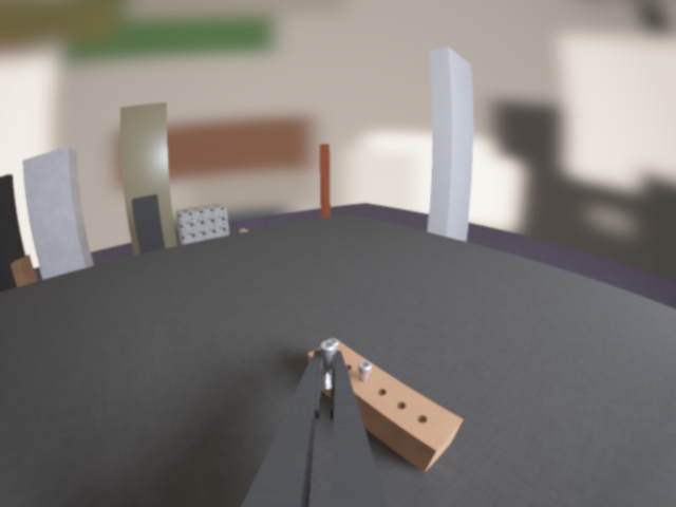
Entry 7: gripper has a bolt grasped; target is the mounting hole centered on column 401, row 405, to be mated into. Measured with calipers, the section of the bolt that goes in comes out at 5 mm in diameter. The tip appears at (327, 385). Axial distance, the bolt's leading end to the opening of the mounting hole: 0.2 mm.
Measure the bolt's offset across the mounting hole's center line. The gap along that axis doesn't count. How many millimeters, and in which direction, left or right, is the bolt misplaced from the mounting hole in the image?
42.5 mm, left
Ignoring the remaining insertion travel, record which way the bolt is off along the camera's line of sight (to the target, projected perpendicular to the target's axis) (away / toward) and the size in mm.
Away, 11.1 mm
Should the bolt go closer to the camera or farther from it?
Closer
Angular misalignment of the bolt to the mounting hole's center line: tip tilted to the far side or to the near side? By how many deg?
1° to the near side
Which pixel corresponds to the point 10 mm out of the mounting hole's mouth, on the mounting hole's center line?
(404, 393)
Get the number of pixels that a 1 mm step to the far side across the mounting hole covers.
1.4
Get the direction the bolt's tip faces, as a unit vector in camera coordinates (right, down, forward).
[-0.01, 0.95, 0.31]
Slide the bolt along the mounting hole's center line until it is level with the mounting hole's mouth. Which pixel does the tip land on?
(327, 386)
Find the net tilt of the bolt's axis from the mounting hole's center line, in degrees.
2
